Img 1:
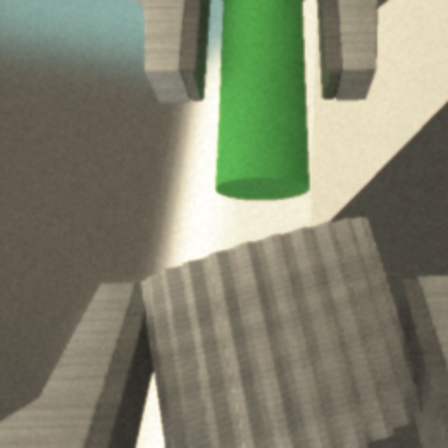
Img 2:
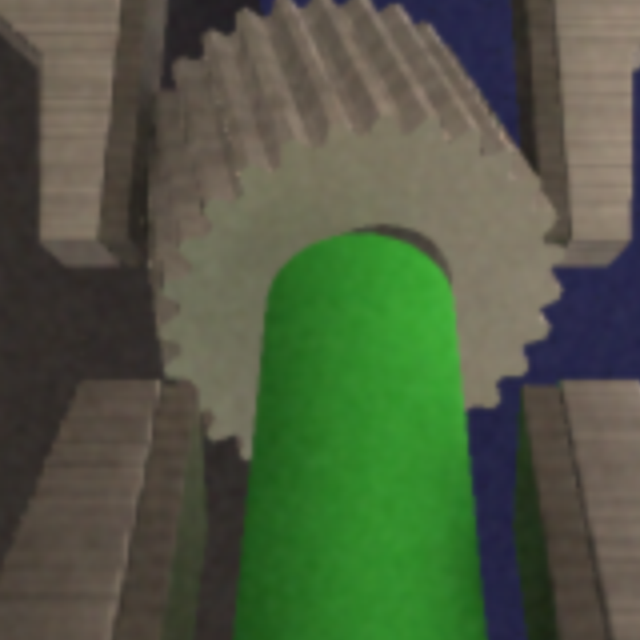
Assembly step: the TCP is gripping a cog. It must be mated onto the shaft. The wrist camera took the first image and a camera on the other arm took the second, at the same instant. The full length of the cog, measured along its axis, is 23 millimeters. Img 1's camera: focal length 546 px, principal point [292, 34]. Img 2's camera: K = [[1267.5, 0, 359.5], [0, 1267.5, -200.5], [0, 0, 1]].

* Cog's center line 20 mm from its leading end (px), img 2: [316, 166]
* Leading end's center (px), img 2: [368, 301]
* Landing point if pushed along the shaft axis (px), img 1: [258, 199]
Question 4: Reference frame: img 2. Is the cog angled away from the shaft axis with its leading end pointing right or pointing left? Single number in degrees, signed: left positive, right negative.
-14
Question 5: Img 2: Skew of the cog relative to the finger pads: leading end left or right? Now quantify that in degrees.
Right, 14 degrees
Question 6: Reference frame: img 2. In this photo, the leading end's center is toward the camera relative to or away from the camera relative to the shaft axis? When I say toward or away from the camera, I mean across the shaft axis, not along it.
Away
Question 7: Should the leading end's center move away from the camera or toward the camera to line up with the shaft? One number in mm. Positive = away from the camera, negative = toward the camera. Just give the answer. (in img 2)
-5.8
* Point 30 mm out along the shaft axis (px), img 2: [360, 86]
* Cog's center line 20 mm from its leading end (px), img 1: [294, 409]
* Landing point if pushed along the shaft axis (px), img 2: [369, 373]
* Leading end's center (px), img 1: [258, 251]
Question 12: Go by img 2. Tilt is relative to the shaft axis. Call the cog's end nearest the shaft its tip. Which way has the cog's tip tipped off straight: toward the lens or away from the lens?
Toward the lens, by 3°.
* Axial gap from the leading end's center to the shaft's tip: 7.6 mm
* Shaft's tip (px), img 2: [360, 311]
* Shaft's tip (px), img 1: [262, 190]
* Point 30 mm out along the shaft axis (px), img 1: [261, 447]
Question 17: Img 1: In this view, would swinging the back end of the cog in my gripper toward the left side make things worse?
No
